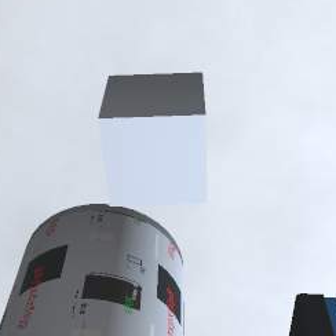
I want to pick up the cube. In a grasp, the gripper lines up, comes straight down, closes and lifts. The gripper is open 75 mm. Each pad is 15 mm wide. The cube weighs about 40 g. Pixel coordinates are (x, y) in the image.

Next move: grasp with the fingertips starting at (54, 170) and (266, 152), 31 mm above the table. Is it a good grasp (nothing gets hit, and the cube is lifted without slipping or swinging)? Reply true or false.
true
